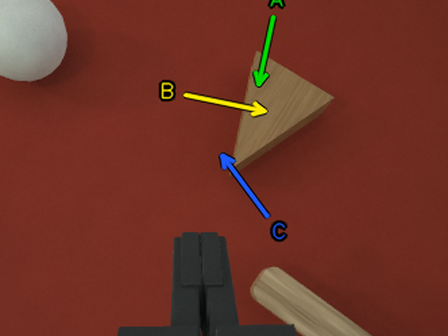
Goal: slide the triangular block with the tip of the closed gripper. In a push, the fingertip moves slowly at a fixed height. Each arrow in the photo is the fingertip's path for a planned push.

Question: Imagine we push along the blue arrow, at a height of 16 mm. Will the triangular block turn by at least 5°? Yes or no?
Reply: Yes
